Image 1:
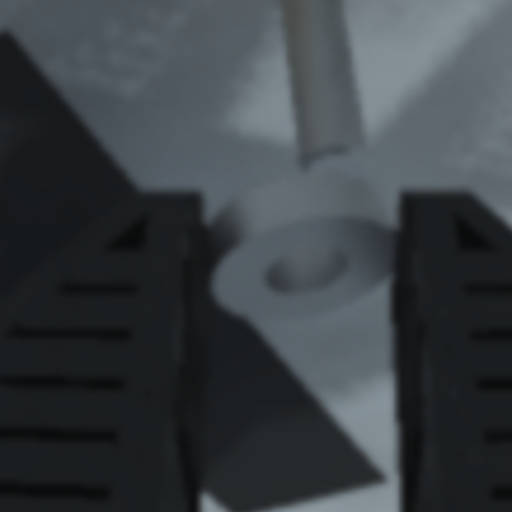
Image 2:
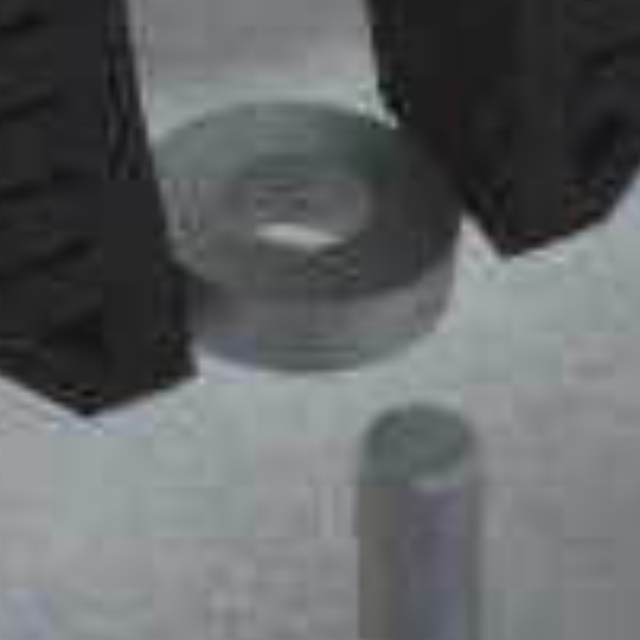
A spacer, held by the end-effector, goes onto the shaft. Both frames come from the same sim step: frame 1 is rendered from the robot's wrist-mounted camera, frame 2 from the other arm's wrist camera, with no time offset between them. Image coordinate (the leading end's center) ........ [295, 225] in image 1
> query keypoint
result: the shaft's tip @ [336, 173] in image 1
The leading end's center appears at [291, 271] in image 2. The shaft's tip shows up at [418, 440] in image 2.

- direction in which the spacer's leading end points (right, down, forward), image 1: [-0.21, -0.76, 0.62]
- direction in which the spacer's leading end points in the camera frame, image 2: [-0.11, 0.80, 0.60]
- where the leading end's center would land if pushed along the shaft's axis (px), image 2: [297, 408]
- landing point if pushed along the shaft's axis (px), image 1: [286, 143]
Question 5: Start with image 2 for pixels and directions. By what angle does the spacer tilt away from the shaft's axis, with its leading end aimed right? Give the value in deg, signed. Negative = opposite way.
-7.0
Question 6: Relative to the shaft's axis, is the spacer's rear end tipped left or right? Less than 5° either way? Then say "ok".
right
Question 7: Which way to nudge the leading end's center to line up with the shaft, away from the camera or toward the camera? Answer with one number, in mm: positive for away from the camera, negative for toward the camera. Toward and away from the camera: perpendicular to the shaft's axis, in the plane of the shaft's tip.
-2.7
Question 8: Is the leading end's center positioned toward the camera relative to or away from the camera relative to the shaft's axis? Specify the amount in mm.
away, 2.7 mm
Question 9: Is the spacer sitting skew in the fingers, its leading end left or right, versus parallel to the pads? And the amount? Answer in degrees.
left, 11.9°
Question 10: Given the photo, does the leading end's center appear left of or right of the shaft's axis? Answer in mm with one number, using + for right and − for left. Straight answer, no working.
-6.0
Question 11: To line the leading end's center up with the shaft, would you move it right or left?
right
